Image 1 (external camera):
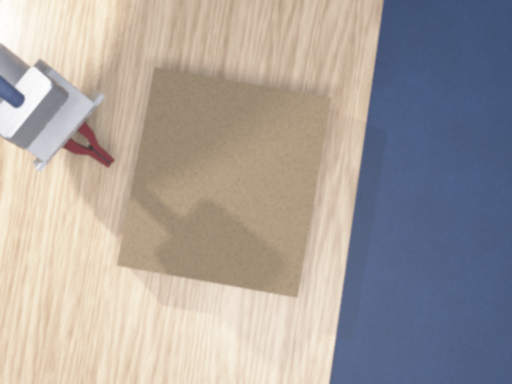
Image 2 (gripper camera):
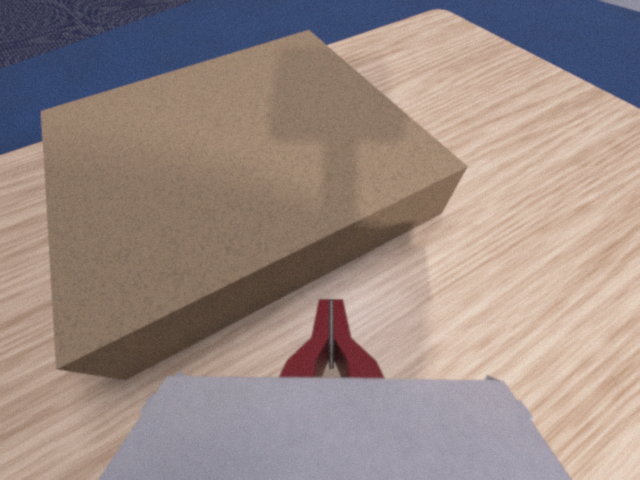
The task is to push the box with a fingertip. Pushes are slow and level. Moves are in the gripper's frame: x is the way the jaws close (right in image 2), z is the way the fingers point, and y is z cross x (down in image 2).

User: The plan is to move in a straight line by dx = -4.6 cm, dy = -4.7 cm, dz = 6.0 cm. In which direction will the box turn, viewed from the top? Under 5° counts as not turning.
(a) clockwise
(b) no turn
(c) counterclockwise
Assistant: b
